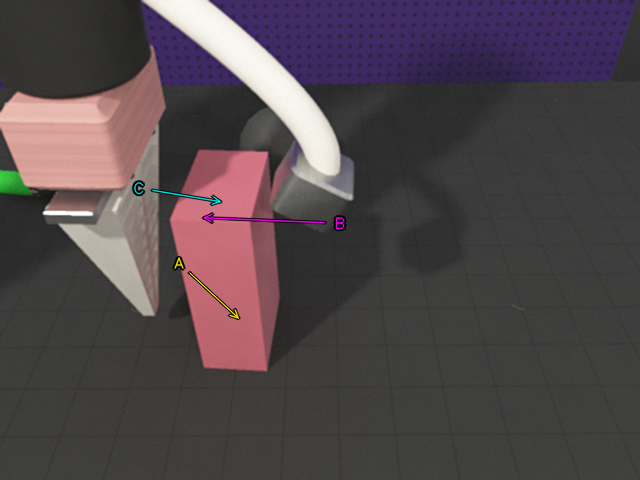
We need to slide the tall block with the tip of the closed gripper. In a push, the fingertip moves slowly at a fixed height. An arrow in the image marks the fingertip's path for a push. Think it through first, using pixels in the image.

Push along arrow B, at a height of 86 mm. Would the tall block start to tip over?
Center of mass: [234, 265]
Path: [325, 222] to [204, 217]
The push is 86 mm up, and the edge of the base is 17 mm past the center of mass.
Tipping takes table friction over about 0.2, and most tables have more.
Answer: Yes
